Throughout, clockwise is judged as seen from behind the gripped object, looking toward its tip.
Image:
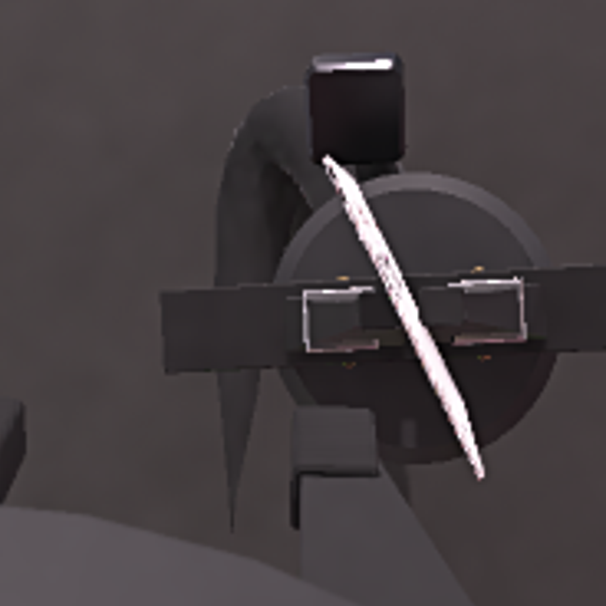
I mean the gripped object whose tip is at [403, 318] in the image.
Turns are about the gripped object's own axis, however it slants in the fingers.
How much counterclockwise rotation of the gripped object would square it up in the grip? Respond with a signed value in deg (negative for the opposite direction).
23
